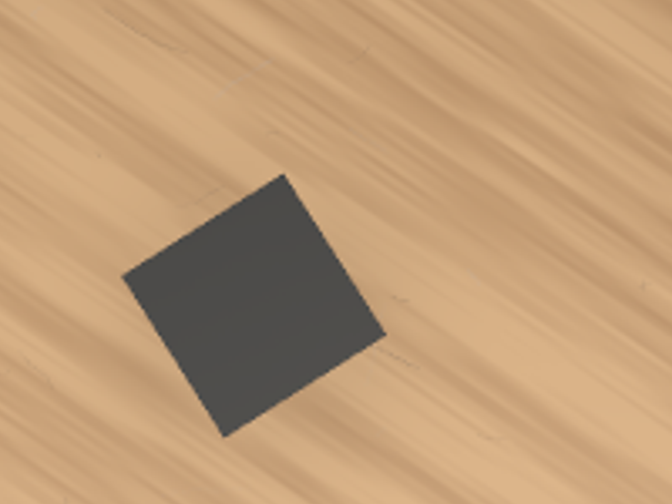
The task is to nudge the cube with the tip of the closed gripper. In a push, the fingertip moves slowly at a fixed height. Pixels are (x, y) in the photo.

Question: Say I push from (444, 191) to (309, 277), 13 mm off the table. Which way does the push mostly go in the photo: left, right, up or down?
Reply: left

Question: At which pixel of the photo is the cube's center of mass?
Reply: (257, 310)

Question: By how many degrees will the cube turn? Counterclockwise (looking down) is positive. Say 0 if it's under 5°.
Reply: 0
